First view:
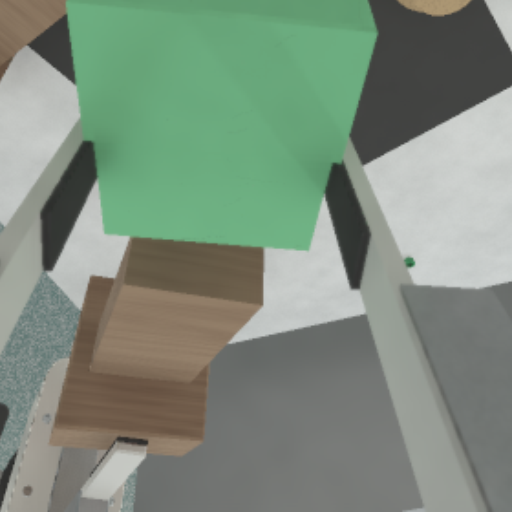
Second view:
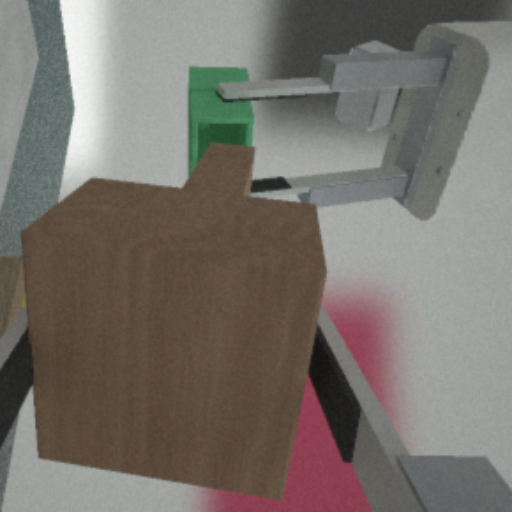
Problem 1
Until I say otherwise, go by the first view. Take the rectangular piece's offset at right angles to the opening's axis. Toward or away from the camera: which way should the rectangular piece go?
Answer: Away from the camera

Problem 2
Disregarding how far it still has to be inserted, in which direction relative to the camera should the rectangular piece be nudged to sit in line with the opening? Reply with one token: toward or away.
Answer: away

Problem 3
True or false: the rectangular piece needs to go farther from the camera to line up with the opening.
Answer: True

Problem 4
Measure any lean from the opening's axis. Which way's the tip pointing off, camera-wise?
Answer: Toward the camera.

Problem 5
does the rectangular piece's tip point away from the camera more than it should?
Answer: no

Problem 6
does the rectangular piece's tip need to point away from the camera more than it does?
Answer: yes

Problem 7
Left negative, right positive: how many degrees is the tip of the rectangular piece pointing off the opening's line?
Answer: 13°

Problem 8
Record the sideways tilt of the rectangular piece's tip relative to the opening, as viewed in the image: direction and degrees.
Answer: Right, 13°

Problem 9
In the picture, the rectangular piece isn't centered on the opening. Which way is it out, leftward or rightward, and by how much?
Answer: Leftward, 2.7 mm

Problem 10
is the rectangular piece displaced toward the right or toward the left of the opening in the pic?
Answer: toward the left

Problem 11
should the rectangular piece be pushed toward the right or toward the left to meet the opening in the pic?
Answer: toward the right
